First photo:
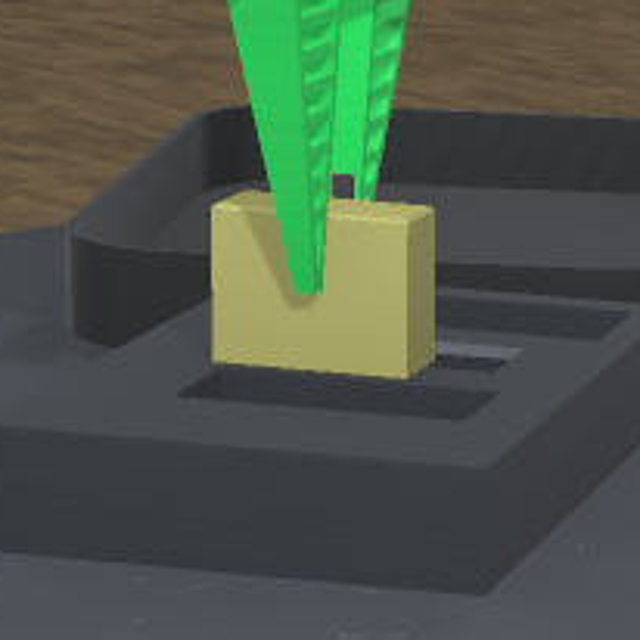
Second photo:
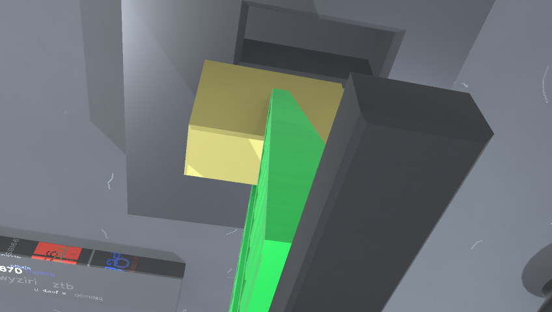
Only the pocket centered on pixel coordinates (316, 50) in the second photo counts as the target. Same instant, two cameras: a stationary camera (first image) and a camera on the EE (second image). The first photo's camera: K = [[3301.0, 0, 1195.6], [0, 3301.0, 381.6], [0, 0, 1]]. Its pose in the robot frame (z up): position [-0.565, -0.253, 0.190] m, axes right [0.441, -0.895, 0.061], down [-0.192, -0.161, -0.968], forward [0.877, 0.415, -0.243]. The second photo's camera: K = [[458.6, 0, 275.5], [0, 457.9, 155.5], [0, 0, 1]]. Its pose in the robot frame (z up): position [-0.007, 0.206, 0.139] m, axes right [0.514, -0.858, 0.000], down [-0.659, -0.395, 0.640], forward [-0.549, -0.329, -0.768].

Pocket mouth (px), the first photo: x=402, y=351
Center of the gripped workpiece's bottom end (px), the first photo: x=324, y=364
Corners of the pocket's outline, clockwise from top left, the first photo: x=290, y=352, x=320, y=334, x=512, y=350, x=487, y=369
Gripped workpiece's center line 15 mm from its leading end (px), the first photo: x=324, y=290
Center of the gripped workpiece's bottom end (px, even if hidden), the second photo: x=269, y=93
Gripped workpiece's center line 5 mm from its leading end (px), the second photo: x=269, y=102
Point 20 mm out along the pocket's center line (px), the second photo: x=322, y=89
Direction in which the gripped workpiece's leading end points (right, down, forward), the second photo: [0.00, -0.64, 0.77]
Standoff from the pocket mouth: 0 mm
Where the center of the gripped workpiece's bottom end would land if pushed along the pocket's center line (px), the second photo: x=269, y=93
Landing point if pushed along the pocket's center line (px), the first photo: x=324, y=365

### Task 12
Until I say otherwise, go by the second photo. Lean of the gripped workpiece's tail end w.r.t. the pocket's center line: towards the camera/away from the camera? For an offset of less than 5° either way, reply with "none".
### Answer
none

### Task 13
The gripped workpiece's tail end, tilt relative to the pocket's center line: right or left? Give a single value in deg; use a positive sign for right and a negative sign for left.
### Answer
0

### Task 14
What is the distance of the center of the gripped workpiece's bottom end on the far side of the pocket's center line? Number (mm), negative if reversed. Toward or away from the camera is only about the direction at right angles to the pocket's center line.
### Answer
13

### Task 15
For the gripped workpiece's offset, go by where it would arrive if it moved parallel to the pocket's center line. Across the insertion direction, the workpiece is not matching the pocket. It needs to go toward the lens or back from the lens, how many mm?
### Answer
Toward the lens, 13 mm.

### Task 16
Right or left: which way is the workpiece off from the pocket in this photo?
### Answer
It's off to the left.

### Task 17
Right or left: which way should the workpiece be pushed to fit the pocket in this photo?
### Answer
It should be pushed to the right.

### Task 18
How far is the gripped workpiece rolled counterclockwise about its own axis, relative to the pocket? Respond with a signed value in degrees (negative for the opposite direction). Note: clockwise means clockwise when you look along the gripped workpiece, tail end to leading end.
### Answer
-1
